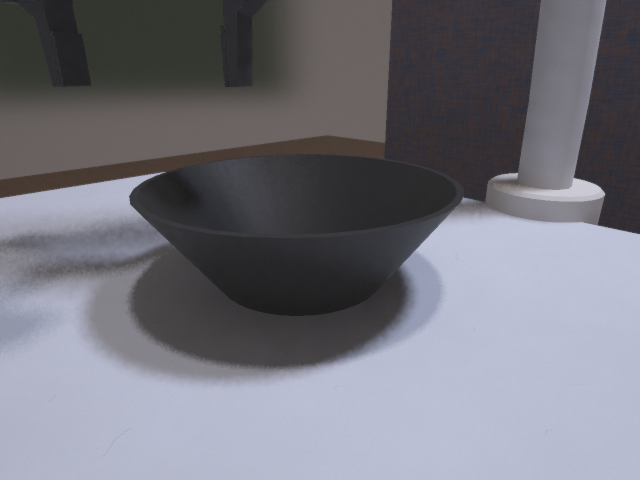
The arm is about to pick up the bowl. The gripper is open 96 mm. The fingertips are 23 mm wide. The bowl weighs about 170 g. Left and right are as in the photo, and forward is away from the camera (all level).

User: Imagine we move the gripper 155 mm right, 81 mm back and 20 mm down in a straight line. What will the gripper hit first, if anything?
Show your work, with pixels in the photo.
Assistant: Path of the gripper's tip: (152, 86) to (466, 140)
Height above the table: 103 mm to 83 mm
Nothing is in the way.
Answer: Nothing
